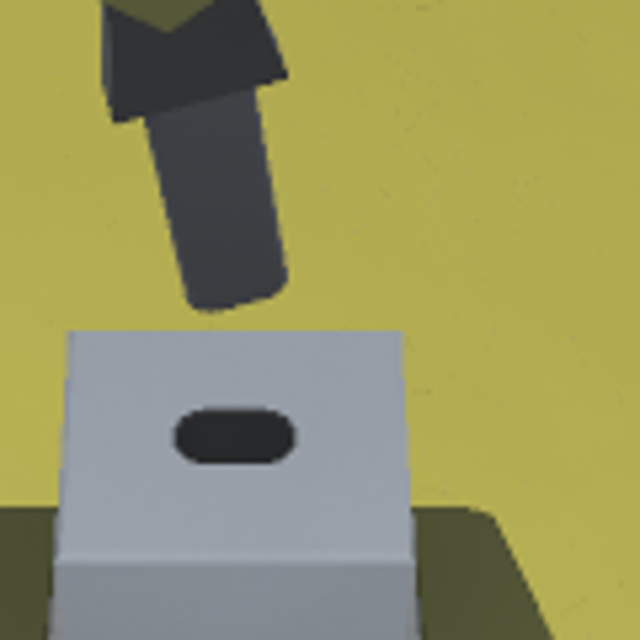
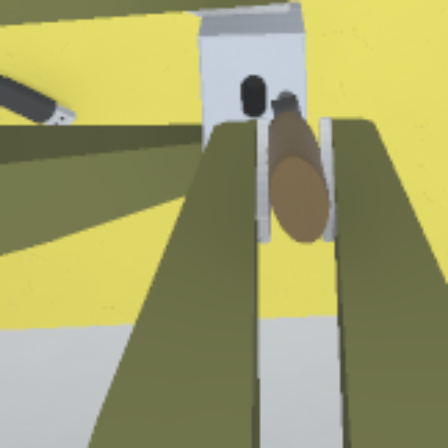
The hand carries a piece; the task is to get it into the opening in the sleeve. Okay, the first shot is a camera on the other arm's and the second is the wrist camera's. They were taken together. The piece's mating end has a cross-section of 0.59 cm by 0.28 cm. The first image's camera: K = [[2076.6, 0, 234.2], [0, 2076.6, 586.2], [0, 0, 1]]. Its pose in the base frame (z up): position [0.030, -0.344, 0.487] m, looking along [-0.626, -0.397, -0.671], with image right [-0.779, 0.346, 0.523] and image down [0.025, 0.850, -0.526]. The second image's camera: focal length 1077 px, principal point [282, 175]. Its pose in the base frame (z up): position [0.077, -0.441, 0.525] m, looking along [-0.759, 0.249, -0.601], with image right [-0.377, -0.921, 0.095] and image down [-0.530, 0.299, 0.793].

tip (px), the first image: [237, 288]
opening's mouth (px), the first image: [234, 436]
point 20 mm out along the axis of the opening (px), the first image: [234, 184]
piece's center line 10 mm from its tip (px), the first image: [210, 159]
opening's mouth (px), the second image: [253, 96]
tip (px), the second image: [288, 109]
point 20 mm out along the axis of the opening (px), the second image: [253, 139]
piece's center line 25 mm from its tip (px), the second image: [292, 142]
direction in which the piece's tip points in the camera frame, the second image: [-0.01, -0.23, 0.97]
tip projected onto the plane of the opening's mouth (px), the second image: [287, 96]
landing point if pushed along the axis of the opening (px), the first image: [237, 364]

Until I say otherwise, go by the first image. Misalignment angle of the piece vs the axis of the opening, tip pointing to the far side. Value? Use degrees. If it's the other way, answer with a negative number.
0

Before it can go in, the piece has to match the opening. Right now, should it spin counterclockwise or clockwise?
clockwise

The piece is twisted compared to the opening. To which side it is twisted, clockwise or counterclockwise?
Counterclockwise

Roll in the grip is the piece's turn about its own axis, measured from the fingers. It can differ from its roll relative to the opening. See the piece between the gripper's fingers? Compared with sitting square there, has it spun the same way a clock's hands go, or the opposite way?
It has spun the opposite way to a clock's hands, by 13°.

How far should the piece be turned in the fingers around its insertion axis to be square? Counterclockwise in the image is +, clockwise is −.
-13°

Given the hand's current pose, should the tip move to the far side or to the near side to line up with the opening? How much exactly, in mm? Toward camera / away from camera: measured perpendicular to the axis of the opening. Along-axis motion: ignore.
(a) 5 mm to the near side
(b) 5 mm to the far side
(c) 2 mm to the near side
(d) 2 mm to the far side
a

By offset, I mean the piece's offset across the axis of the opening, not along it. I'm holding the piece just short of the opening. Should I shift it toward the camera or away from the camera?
I should shift it toward the camera.

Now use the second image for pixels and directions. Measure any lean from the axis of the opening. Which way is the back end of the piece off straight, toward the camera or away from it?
Toward the camera, by 8°.

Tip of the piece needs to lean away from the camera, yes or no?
No
